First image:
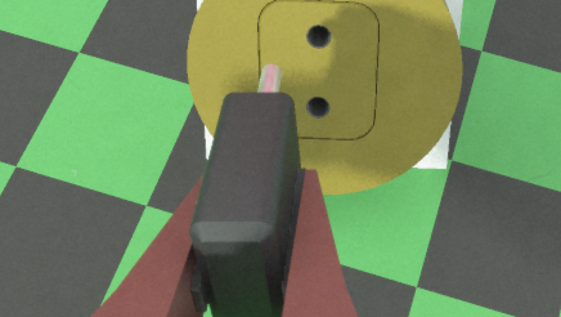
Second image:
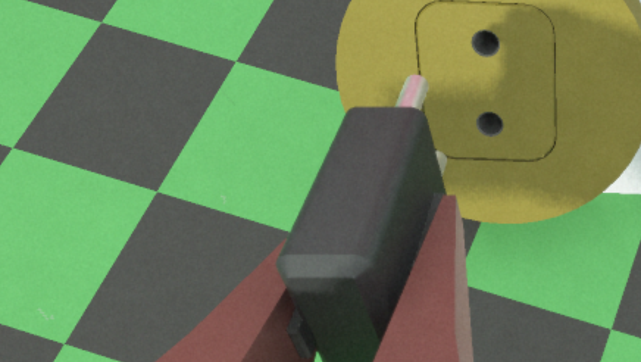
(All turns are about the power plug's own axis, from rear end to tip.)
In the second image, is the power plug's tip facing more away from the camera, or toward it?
away
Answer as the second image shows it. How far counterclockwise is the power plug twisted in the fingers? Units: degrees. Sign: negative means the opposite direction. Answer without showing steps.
0
